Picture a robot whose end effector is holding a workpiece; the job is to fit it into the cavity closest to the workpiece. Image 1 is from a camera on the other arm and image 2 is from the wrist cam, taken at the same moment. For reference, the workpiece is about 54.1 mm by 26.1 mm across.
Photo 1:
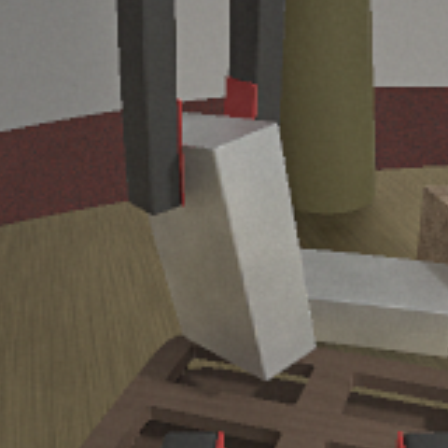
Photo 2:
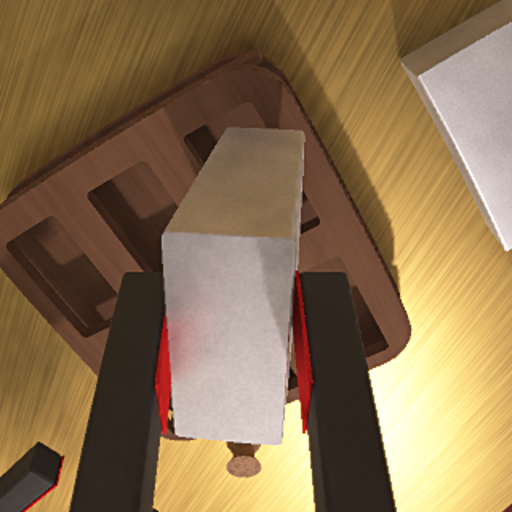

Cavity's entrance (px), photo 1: (240, 373)
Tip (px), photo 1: (246, 340)
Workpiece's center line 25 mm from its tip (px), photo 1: (233, 285)
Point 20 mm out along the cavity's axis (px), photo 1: (237, 331)
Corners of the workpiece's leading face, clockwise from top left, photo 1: (181, 335), (230, 306), (317, 346), (265, 382)
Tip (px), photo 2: (263, 205)
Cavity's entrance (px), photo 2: (254, 181)
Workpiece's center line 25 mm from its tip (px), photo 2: (255, 234)
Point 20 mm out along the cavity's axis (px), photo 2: (255, 206)
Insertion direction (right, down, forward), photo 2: [0.00, -0.54, 0.84]
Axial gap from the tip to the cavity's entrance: 15 mm
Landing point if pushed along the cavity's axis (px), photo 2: (261, 186)
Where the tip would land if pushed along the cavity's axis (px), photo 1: (248, 372)
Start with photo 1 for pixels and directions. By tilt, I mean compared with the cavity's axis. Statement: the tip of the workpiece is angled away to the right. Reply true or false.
true
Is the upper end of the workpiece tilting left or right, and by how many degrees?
Left, 9 degrees
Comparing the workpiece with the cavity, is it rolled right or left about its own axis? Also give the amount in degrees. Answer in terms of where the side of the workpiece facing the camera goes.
30° left
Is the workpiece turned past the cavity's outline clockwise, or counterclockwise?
clockwise
